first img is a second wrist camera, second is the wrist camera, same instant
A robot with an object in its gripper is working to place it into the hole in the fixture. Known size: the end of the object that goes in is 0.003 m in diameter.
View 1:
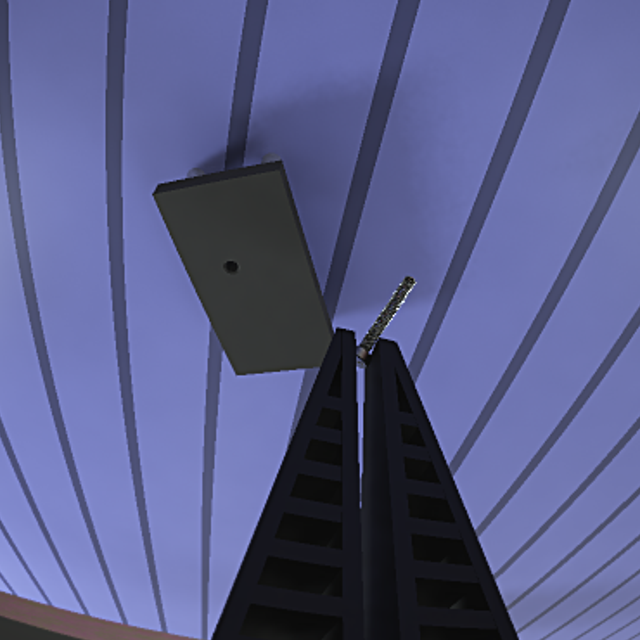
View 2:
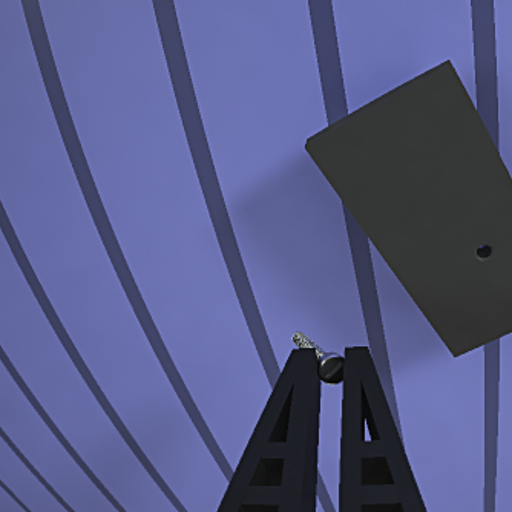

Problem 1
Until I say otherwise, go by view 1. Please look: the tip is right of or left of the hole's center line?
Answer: Right
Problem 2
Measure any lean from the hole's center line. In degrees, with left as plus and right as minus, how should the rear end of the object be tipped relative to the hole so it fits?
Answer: -27.9°
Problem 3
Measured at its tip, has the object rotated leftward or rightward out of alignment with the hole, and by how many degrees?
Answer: Rightward, 27.9°
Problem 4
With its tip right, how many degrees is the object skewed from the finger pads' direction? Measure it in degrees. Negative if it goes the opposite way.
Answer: +23.7
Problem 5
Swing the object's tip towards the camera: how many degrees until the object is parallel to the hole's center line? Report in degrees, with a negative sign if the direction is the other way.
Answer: -21.0
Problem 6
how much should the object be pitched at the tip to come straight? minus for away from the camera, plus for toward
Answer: -21.0°
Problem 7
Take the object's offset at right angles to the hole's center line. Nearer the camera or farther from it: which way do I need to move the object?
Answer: Farther from it.
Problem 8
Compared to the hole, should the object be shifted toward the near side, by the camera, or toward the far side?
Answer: Toward the far side, 8.2 mm.
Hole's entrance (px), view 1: [231, 267]
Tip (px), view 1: [410, 279]
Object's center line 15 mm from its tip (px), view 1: [378, 327]
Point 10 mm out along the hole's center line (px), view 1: [224, 293]
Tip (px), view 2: [298, 337]
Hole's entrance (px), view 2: [484, 252]
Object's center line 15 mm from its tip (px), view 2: [318, 356]
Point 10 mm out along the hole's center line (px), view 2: [493, 280]
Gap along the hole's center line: 6.8 mm
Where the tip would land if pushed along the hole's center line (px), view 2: [301, 318]
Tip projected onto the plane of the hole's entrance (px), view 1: [409, 261]
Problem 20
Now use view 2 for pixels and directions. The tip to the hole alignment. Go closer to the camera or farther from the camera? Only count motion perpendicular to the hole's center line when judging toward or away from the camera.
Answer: Closer
